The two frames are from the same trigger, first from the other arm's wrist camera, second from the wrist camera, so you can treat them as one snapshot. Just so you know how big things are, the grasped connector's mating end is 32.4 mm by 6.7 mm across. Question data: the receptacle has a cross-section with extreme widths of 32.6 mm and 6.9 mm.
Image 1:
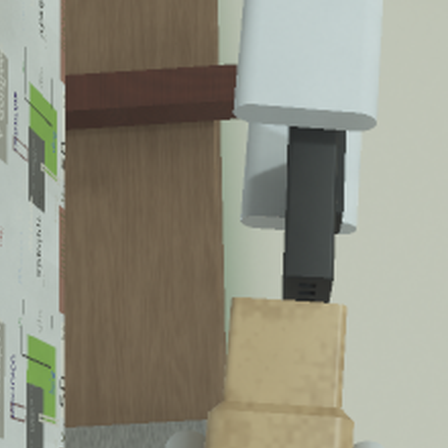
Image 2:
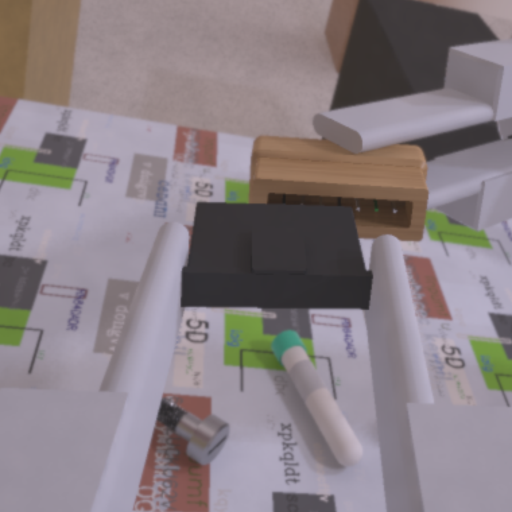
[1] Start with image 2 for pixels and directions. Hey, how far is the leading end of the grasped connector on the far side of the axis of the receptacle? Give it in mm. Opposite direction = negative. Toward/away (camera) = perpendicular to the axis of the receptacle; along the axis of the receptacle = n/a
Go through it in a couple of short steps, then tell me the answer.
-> Image 2: leading end at (274, 217), receptacle at (339, 210)
Image 1: leading end at (305, 307), receptacle at (286, 345)
Let g be the gap along the axis, d the offset away from image 2's camera, and s the offset to the right in image 2
s ≈ -14.1 mm
In image 2 it looks 0.3 mm out along the axis: 0.44 g + 0.89 d + 0.08 s = 0.3
In image 1 it looks 5.6 mm out along the axis: 0.96 g + 0.02 d + 0.26 s = 5.6
Solving: g = 9.7 mm, d = -3.2 mm
Answer: -3.2
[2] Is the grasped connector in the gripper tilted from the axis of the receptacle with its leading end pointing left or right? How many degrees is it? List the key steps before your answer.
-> Leading end at (274, 217)
20 mm back along its center line: (276, 268)
If it were straight, that would be at (270, 265)
The difference has a component of 6.7 px right
At about 5.36 px/mm, that's 6.7 / 5.36 = 1.2 mm
Its tail end leans asin(1.2 / 20) = 3° that way, so its leading end points left
Answer: left, 3 degrees
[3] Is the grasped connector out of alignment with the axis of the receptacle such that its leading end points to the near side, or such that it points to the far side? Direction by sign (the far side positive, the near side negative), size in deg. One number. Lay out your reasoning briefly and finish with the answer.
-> If it were straight, the grasped connector would be seen about 27° from end-on
It's seen about 28° from end-on
Its tail end leans 28 - 27 = 1° to the far side, so its leading end points to the near side
Answer: -1
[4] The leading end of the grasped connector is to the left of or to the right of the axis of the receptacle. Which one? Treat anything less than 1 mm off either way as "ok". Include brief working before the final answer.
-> Leading end at (274, 217), receptacle at (339, 210)
Gap along the axis ≈ 9.7 mm
Pushed straight in, it lands at (276, 198)
Its miss has a component of 63.6 px left
Scale that way ≈ 4.51 px/mm
Offset = 63.6 / 4.51 = 14.1 mm
Answer: left
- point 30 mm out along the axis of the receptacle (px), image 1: (301, 134)
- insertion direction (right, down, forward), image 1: [-0.04, 0.95, -0.30]
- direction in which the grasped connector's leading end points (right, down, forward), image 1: [-0.02, 0.97, -0.24]
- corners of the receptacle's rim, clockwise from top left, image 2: (267, 192), (413, 201), (410, 228), (265, 220)
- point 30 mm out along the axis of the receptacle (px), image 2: (345, 280)
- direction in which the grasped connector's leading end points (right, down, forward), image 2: [-0.14, -0.40, 0.91]
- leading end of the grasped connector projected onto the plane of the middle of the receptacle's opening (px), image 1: (300, 373)
